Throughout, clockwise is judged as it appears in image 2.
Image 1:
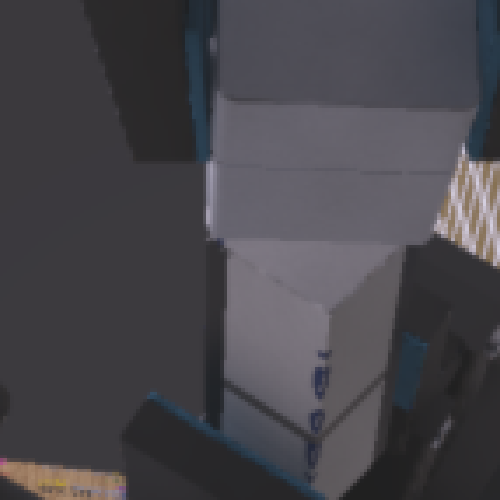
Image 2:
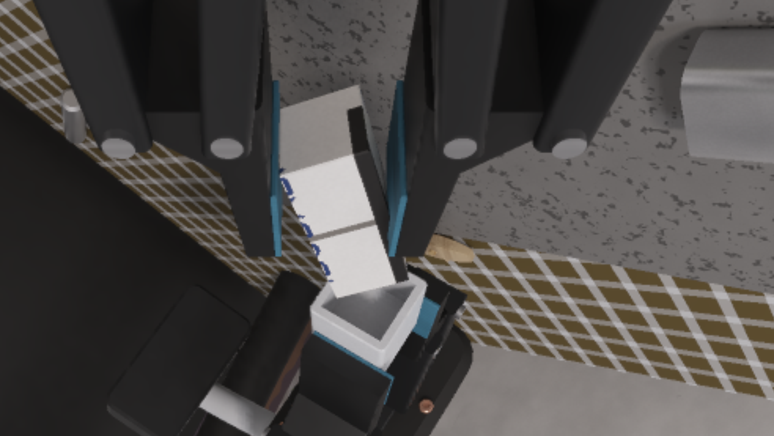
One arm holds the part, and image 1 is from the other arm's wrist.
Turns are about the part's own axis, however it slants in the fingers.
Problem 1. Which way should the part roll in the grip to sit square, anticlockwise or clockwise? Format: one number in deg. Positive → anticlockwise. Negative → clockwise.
-5
